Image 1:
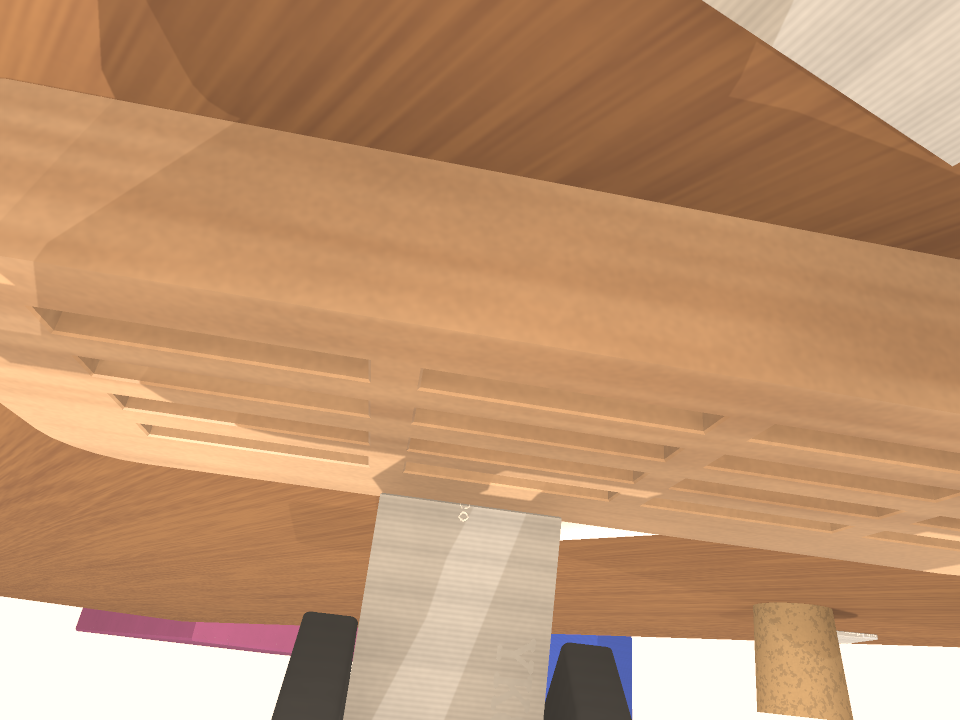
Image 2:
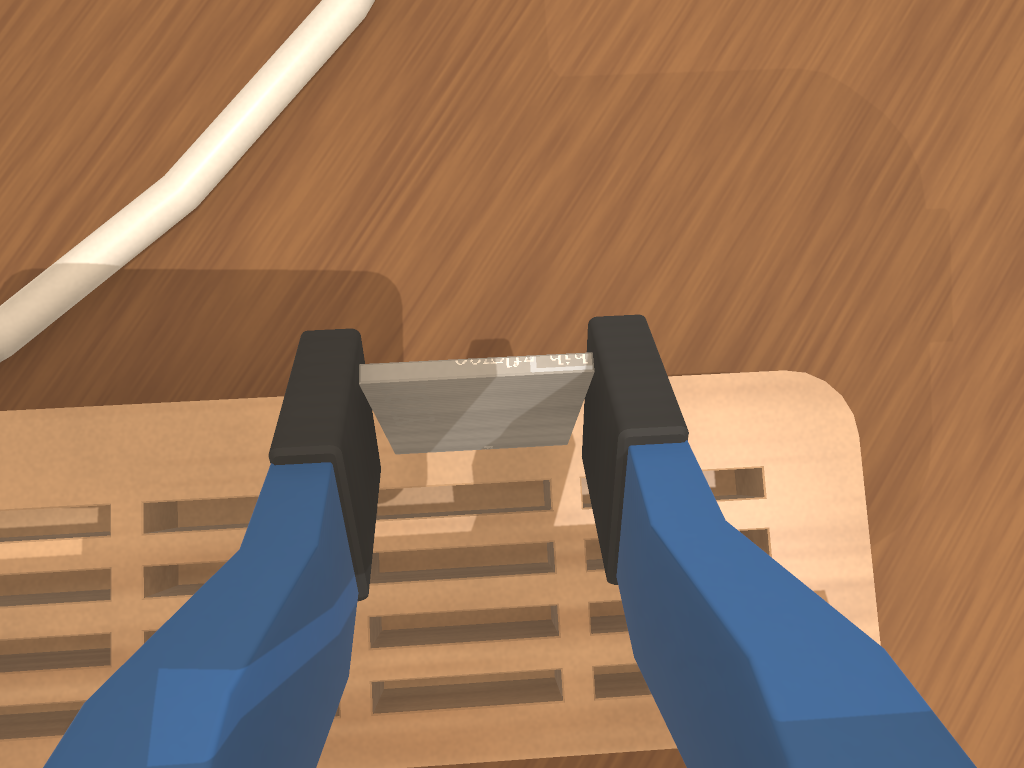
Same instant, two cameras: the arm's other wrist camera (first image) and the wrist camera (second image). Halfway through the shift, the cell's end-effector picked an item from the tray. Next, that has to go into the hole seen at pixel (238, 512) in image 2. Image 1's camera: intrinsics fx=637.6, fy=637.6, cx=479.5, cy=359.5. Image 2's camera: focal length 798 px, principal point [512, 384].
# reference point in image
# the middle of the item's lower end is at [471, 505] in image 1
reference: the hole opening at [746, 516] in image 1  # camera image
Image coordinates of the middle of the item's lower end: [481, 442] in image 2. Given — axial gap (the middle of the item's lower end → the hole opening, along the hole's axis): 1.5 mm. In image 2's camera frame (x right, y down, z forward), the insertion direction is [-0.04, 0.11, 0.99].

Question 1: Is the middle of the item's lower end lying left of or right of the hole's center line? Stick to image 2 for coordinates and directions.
Right
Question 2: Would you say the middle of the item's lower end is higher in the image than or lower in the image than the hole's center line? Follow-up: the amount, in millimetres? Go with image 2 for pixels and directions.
9.7 mm higher
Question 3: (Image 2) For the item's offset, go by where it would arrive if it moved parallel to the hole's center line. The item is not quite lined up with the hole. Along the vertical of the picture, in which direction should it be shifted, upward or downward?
Downward
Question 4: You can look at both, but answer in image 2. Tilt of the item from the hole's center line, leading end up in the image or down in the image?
Down
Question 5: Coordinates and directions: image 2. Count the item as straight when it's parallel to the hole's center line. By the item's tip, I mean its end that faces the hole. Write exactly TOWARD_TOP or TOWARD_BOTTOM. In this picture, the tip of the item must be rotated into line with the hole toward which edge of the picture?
TOWARD_TOP
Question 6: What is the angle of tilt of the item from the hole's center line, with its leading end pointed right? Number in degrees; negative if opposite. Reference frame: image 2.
1
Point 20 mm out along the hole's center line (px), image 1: [762, 692]
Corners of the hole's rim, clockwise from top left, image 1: [642, 505], [655, 498], [852, 526], [831, 532]
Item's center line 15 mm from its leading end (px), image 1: [455, 626]
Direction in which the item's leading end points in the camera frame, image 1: [0.13, -0.96, 0.26]
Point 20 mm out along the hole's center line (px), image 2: [184, 521]
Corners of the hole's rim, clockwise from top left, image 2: [142, 503], [332, 492], [333, 522], [142, 533]
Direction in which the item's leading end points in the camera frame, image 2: [-0.02, 0.31, 0.95]
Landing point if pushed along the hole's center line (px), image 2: [481, 443]
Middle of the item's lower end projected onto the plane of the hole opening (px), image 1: [472, 494]
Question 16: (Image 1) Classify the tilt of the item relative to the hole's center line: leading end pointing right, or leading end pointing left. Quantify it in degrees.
4° right
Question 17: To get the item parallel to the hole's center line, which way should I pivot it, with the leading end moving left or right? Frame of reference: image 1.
Left
